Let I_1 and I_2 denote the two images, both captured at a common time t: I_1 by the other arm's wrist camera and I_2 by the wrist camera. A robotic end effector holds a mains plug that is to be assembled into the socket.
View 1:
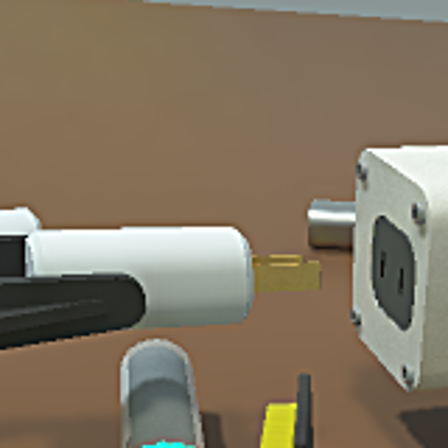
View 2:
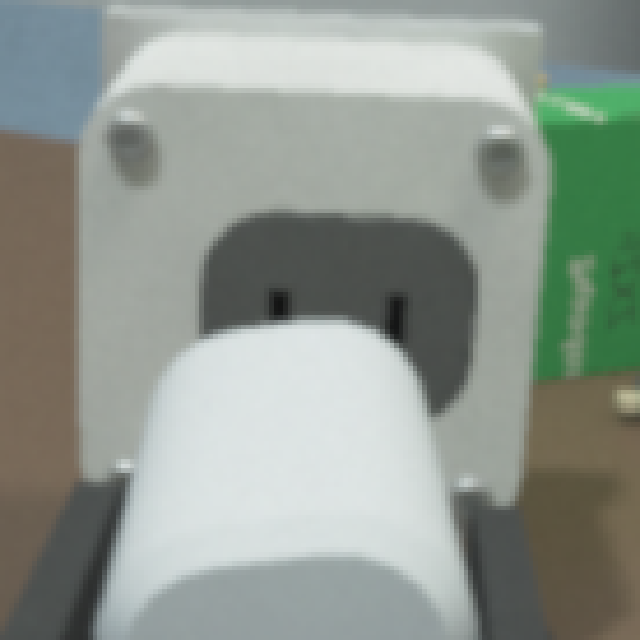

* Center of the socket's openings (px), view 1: (391, 273)
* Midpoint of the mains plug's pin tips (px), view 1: (311, 271)
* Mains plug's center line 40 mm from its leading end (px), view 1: (146, 278)
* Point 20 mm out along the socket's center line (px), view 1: (313, 279)
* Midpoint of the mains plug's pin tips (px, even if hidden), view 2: (289, 378)
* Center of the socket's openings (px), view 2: (337, 322)
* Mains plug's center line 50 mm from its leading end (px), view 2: (289, 588)
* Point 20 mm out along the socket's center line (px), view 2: (336, 385)
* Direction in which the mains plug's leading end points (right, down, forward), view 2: [0.02, -0.33, 0.94]
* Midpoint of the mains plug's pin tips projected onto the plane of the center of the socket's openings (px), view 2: (295, 318)
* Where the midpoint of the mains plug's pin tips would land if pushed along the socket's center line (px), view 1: (385, 266)

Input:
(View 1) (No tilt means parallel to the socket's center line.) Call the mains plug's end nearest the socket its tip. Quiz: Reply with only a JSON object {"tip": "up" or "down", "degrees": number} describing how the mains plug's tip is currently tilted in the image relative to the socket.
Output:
{"tip": "down", "degrees": 1.9}

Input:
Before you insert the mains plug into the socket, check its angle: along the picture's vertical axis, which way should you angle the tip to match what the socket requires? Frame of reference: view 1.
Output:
Up

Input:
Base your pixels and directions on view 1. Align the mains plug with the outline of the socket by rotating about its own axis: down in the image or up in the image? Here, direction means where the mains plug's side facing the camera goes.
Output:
Down

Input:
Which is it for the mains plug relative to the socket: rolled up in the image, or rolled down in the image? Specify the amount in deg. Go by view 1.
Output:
Up, 9.9 degrees

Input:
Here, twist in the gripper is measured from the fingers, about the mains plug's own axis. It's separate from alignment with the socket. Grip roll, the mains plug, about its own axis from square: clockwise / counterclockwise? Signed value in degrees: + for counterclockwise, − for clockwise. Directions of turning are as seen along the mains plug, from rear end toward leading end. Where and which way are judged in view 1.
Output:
10.0

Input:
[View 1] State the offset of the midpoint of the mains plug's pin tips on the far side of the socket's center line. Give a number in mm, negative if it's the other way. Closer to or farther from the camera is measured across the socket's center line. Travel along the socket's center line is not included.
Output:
4.2

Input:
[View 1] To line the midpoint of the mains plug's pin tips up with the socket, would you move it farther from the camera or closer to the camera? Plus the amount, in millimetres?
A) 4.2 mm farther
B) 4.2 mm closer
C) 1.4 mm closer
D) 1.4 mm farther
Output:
B

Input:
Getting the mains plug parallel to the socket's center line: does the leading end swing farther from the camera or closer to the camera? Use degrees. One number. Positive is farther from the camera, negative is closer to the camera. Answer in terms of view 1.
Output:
-2.5

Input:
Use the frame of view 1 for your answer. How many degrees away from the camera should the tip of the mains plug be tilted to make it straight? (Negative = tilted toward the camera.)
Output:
-2.5°

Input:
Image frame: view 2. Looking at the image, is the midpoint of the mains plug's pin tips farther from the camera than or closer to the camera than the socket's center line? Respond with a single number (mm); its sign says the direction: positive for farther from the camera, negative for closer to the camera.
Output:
-0.2

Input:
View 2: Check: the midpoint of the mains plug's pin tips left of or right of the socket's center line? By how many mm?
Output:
Left, 4.6 mm

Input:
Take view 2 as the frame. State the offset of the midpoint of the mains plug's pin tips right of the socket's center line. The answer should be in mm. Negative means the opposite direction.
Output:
-4.6

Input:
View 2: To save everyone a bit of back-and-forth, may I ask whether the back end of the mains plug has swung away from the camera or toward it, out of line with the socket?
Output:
Toward

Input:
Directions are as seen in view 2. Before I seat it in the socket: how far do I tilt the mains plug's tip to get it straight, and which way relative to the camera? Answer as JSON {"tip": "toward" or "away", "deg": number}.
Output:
{"tip": "toward", "deg": 2.6}
